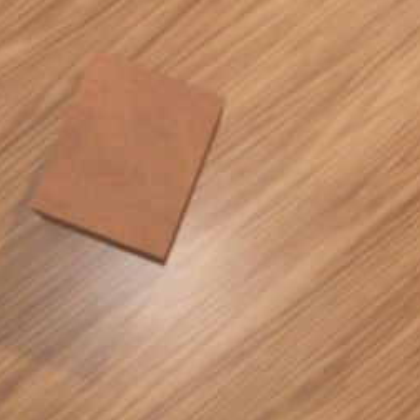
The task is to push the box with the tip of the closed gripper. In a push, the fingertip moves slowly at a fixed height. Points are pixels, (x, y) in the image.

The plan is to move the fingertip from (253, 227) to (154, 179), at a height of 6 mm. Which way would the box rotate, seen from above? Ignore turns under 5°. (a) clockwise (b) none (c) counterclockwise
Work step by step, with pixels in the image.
In the image, it goes mostly left.
The center of mass is at (131, 161). Projected to the push's height, it's at (133, 169).
The push's line passes through the center of mass.
Pushing left, through the center of mass, slides it with almost no turn.
Answer: b
